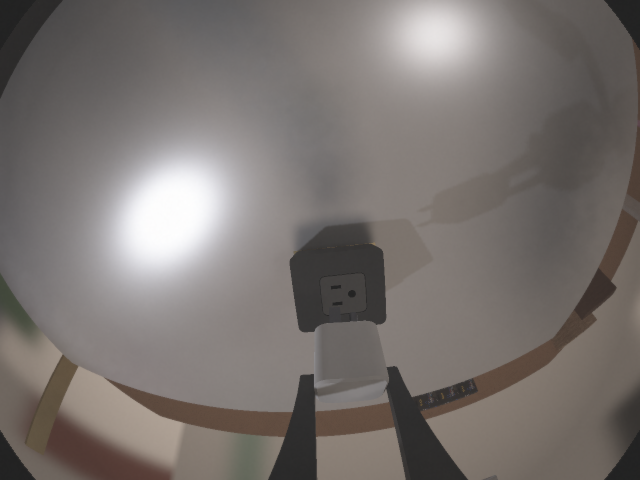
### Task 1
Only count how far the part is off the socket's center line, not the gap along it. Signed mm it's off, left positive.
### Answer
3.1 mm
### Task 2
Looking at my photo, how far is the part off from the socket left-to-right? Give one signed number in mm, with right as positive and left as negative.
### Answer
-3.1 mm
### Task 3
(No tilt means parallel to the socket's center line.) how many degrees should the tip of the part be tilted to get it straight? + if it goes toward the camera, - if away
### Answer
-23°
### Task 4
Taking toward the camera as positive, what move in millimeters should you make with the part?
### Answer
1.3 mm
